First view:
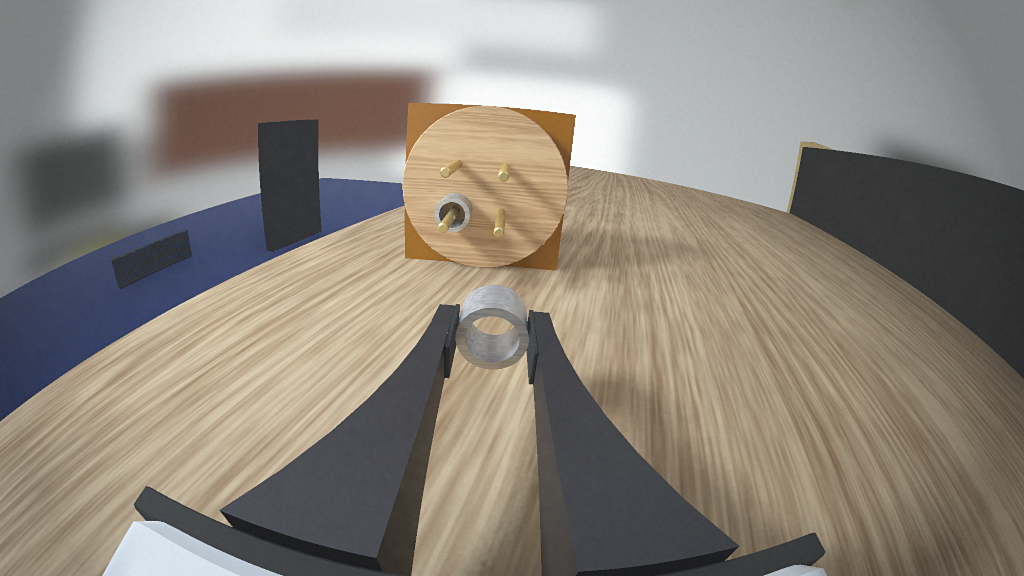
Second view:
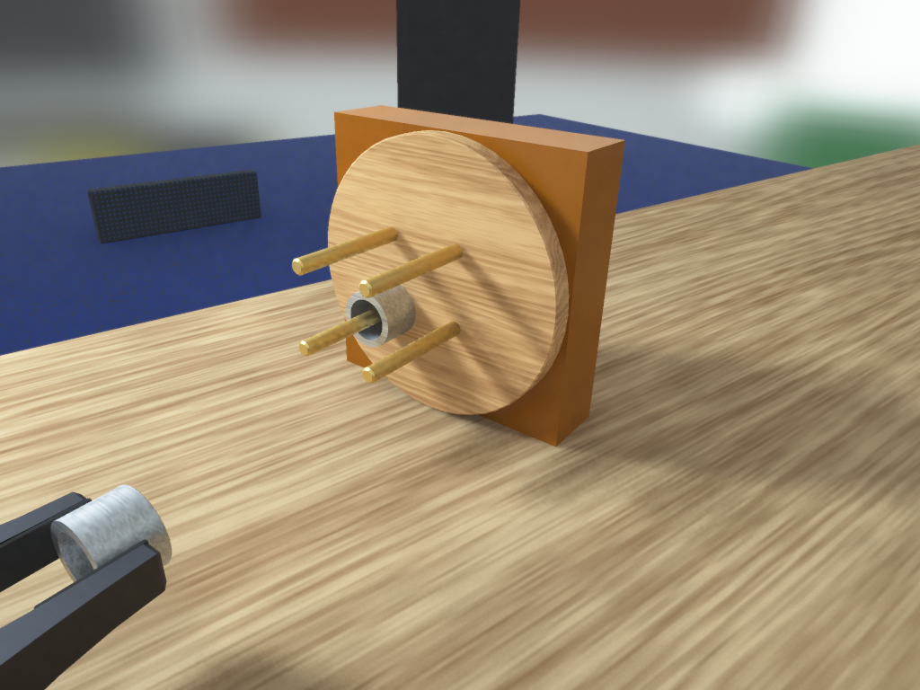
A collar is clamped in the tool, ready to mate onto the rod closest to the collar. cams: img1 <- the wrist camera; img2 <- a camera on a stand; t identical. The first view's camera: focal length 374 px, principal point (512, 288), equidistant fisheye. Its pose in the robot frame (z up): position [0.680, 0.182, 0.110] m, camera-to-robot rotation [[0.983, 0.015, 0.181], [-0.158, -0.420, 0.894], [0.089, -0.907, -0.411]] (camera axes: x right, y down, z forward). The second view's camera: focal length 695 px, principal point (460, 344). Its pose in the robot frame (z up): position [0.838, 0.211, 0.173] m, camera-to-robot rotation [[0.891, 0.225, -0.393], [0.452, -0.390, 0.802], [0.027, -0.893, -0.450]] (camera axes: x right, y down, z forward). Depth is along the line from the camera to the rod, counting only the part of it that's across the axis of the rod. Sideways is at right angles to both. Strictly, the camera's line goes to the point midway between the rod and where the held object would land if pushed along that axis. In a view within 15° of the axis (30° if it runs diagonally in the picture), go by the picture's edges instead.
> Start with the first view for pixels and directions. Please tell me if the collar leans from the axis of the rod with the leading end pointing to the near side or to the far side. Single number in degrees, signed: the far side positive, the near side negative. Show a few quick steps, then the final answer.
If it were straight, the collar would be seen about 29° from end-on
It's seen about 29° from end-on
Its rear end leans 29 - 29 = 0°
So: 0
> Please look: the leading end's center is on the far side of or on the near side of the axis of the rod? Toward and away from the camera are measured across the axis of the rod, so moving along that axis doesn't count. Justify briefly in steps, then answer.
The first view: leading end at (494, 314), rod at (498, 232)
The second view: leading end at (144, 524), rod at (367, 376)
Let g be the gap along the axis, d the offset away from the first view's camera, and s the offset to the right in the first view
s ≈ 2.1 mm
In the first view it looks 30.6 mm out along the axis: 0.28 g + 0.96 d - 0.02 s = 30.6
In the second view it looks 71.6 mm out along the axis: 0.78 g + 0.41 d - 0.47 s = 71.6
Solving: g = 90.1 mm, d = 5.6 mm
So: far side
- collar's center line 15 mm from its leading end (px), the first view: (492, 335)
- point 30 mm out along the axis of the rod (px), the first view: (496, 248)
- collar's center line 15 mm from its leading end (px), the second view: (90, 556)
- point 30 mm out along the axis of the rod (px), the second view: (305, 410)
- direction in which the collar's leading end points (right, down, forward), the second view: [0.58, -0.36, 0.73]
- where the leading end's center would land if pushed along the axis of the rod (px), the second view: (371, 392)
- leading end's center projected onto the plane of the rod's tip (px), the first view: (501, 242)
